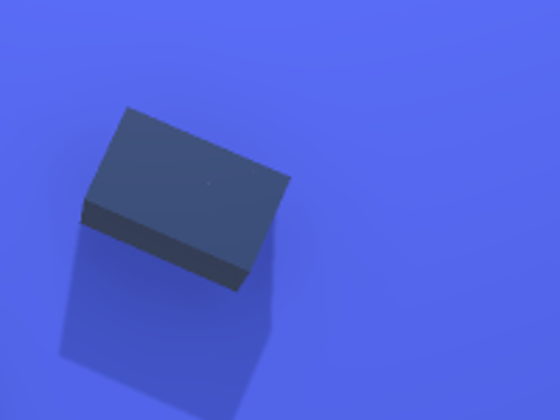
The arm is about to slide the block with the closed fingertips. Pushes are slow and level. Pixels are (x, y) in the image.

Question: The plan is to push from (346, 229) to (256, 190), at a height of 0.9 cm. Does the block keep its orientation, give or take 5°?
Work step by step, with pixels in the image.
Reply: In the image, it goes mostly left.
The center of mass is at (182, 200). Projected to the push's height, it's at (181, 204).
The push's line passes above the center of mass.
Pushing left, above the center of mass, turns it counterclockwise.
Answer: No.
